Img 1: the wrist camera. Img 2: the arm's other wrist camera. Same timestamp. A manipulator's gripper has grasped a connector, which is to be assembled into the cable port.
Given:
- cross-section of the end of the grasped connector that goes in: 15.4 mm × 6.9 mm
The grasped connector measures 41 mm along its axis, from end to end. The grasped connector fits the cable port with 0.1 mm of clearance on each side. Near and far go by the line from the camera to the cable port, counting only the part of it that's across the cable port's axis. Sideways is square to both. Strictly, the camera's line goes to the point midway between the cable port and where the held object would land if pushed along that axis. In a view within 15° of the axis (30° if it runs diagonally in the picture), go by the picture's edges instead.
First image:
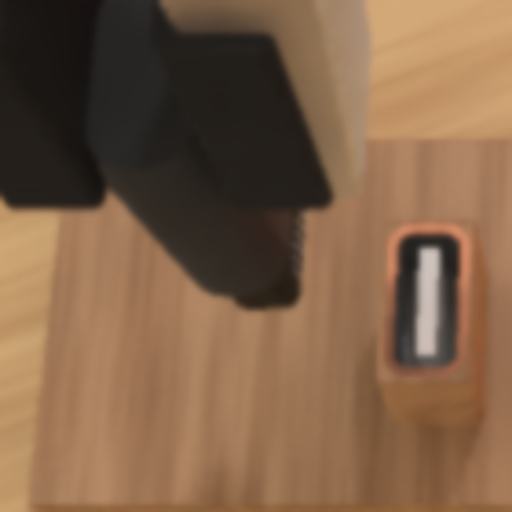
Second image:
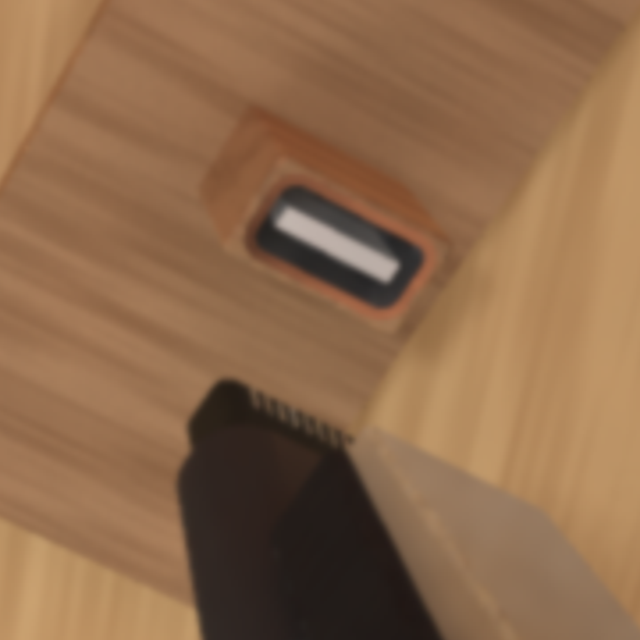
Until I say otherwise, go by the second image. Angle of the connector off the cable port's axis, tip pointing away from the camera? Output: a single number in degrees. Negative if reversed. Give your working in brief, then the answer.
Tip at x=274, y=438
10 mm back along its center line: x=290, y=496
If it were straight, that would be at x=296, y=488
The difference has a component of 5.0 px away from the camera
At about 10.55 px/mm, that's 5.0 / 10.55 = 0.5 mm
Its tail end leans asin(0.5 / 10) = 3° that way, so its tip points towards the camera
Answer: -3
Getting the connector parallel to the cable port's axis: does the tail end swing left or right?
Right
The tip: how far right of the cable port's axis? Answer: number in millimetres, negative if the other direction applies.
-12.9
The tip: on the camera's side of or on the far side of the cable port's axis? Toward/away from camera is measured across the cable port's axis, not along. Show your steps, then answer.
The second image: tip at x=274, y=438, cable port at x=339, y=247
The first image: tip at x=272, y=239, cable port at x=427, y=299
Let g be the gap along the axis, d the offset away from the second image's camera, and s the offset to the right in the second image
s ≈ -12.9 mm
In the second image it looks 11.1 mm out along the axis: 0.39 g + 0.92 d + 0.08 s = 11.1
In the first image it looks 10.4 mm out along the axis: 0.33 g - 0.61 d - 0.72 s = 10.4
Solving: g = 15.6 mm, d = 6.6 mm
Answer: Far side
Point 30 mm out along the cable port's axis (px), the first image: x=397, y=199
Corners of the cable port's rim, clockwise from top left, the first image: x=397, y=233, x=461, y=233, x=457, y=367, x=391, y=367
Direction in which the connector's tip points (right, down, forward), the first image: [0.09, 0.36, 0.93]
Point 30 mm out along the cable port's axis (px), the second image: x=421, y=373
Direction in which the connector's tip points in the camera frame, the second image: [0.06, -0.50, 0.86]
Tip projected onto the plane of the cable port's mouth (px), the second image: x=245, y=369
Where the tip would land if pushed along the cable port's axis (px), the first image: x=296, y=288
